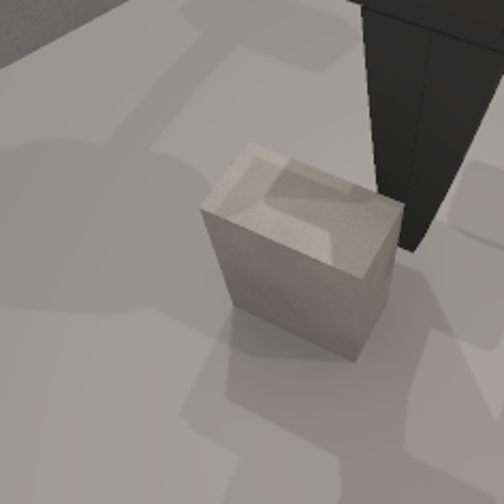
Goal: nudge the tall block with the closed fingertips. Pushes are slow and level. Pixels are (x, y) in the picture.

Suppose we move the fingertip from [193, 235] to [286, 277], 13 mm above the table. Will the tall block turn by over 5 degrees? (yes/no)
no
